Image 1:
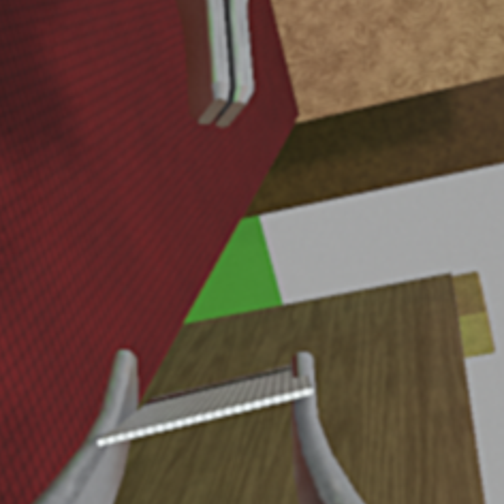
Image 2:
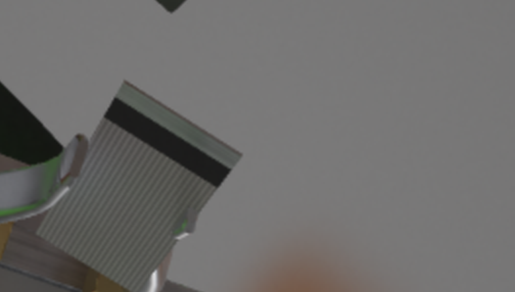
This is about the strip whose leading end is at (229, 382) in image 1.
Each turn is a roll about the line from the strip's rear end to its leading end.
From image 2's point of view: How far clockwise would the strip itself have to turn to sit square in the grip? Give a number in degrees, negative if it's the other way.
-14
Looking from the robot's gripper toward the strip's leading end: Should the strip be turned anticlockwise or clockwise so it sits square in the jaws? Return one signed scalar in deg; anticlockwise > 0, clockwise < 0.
-14
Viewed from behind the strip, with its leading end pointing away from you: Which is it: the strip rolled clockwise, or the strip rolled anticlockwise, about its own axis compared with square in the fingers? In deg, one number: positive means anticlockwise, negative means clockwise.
14
